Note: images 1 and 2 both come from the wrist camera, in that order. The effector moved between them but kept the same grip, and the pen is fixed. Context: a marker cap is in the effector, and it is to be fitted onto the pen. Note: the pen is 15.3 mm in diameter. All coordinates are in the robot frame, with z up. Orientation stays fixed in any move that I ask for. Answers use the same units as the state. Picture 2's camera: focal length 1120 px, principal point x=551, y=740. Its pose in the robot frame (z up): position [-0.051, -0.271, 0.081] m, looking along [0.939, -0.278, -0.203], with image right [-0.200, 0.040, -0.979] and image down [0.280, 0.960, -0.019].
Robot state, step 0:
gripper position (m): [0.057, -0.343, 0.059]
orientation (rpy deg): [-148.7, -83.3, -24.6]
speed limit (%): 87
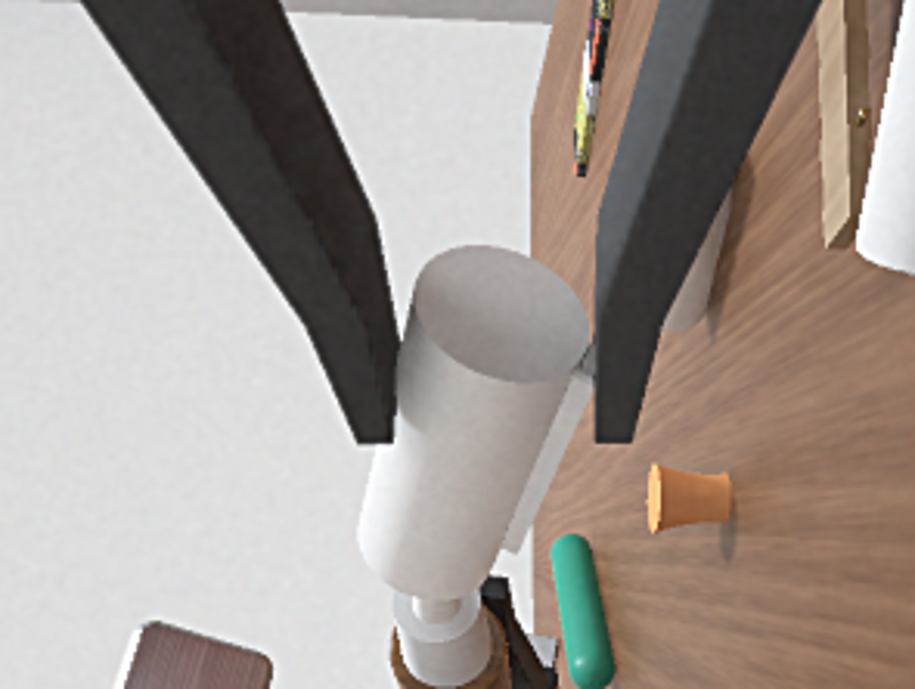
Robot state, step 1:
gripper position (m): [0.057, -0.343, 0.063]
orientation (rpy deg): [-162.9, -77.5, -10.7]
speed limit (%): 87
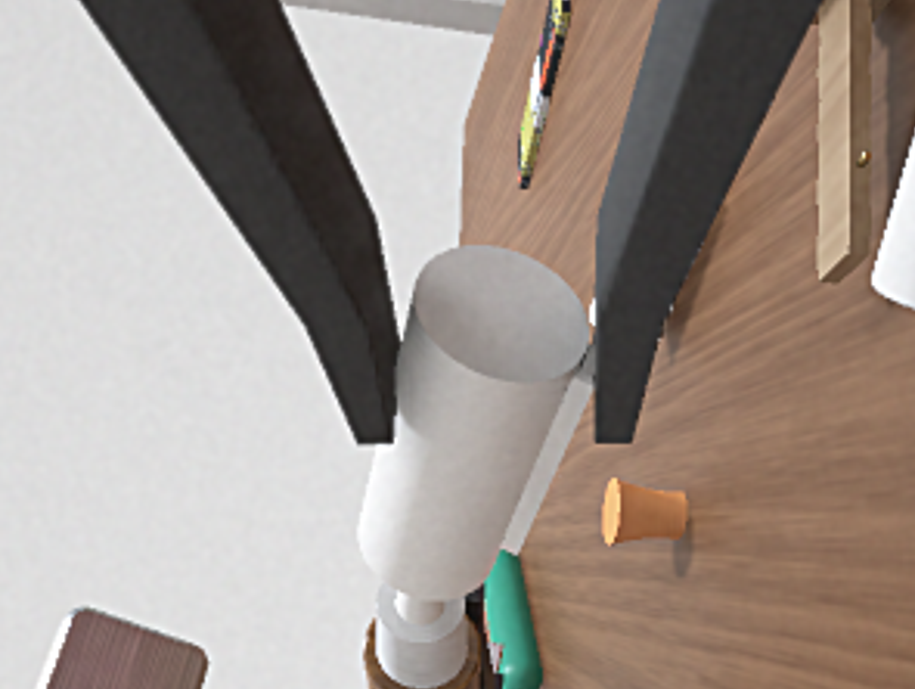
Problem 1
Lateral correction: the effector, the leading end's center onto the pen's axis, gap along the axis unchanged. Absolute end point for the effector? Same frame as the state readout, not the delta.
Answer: [0.057, -0.346, 0.064]
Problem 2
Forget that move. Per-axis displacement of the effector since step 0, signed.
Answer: [0.000, 0.000, 0.004]
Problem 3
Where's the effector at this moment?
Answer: [0.057, -0.343, 0.063]
